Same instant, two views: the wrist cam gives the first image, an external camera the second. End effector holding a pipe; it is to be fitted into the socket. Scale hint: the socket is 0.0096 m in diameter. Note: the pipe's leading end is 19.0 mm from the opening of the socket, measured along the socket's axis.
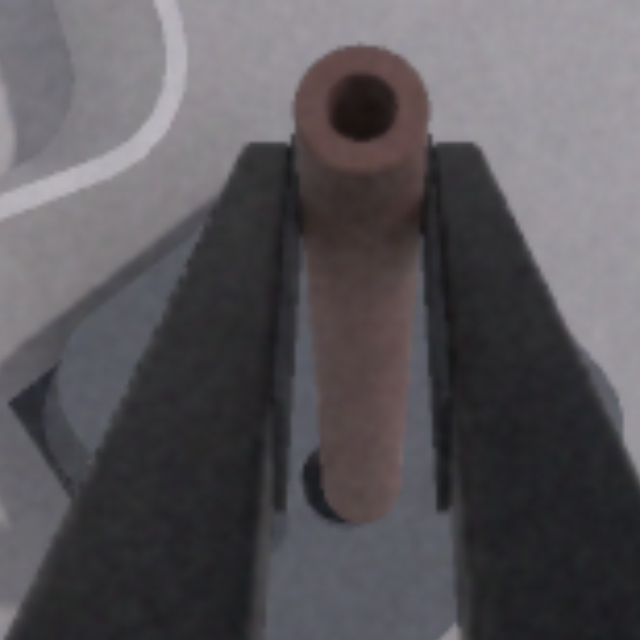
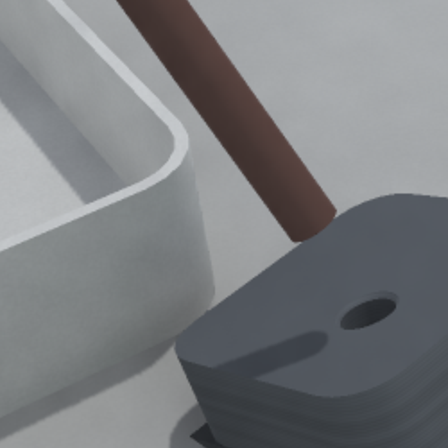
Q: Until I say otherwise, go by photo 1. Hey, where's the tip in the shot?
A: [361, 483]

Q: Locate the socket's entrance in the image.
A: [342, 479]

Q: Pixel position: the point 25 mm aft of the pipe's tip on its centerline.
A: [361, 431]

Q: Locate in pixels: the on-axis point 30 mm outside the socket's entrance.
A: [403, 418]

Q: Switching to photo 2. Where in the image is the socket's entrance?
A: [366, 310]

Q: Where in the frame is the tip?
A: [313, 224]

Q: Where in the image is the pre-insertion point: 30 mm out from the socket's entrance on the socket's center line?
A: [300, 147]

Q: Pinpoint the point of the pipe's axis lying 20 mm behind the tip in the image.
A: [241, 123]

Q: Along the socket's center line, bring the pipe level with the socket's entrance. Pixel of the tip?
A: [355, 327]

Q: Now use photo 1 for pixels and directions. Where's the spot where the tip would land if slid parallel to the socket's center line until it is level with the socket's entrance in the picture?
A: [325, 517]

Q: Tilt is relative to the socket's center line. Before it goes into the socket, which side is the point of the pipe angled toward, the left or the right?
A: It's angled toward the right.

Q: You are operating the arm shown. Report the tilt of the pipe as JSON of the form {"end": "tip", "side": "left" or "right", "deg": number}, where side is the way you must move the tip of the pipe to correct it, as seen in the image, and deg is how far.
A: {"end": "tip", "side": "left", "deg": 13}

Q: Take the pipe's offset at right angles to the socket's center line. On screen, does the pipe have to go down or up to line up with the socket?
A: Up

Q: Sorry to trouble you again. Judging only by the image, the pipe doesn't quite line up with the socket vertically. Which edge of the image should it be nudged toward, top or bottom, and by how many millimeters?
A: Top, 4 mm

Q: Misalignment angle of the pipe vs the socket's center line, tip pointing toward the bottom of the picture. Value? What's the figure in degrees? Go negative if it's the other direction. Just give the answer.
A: -1

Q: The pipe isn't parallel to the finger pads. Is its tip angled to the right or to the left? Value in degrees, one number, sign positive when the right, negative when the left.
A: 0

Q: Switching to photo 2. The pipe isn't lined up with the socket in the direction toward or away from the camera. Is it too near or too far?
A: Too near

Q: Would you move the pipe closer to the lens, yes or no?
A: No
